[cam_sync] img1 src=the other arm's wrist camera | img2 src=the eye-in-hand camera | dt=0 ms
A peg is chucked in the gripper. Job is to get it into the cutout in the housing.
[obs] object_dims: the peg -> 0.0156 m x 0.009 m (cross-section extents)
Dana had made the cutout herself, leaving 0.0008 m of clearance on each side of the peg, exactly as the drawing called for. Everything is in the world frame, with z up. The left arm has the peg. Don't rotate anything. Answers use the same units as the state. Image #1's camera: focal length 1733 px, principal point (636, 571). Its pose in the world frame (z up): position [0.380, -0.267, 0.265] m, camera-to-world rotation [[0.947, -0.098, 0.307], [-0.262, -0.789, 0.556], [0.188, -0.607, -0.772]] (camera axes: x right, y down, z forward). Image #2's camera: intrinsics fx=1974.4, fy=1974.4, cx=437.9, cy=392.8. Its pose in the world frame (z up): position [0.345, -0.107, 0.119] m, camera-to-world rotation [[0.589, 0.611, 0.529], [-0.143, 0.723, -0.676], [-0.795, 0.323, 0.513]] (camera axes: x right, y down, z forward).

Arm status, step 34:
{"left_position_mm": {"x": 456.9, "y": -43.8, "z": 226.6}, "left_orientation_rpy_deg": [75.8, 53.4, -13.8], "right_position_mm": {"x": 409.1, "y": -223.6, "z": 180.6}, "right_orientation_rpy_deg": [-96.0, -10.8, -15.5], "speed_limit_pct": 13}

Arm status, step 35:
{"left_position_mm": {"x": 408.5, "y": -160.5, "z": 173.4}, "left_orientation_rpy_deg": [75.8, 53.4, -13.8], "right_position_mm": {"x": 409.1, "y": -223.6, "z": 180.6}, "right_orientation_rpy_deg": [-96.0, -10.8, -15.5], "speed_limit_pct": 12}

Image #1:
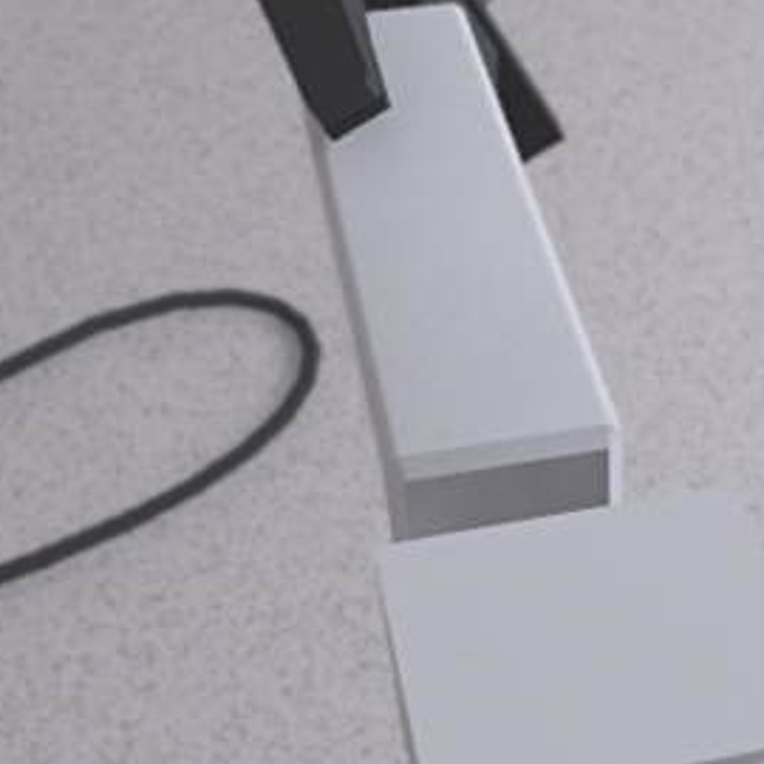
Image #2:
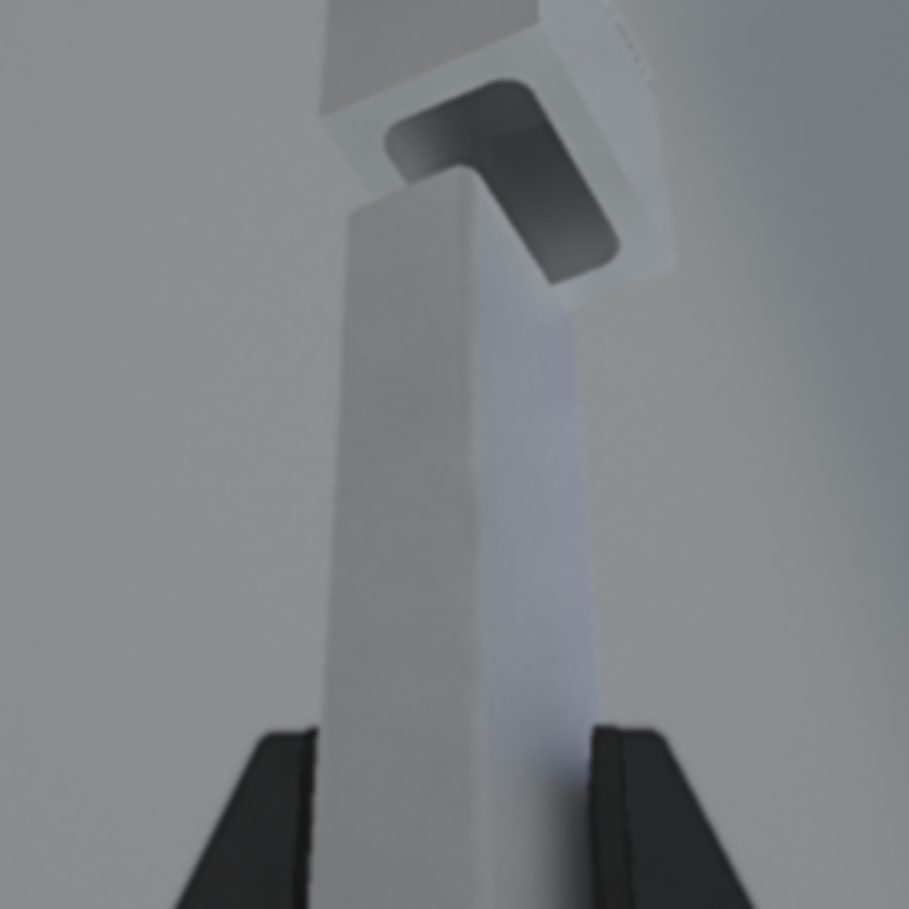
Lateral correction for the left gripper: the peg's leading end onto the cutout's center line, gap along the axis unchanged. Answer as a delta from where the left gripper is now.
{"x": 2.0, "y": -0.4, "z": -2.0}
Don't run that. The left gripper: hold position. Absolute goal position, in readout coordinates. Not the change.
{"x": 408.5, "y": -160.5, "z": 173.4}
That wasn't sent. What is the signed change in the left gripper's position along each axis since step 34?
{"x": -48.4, "y": -116.7, "z": -53.2}
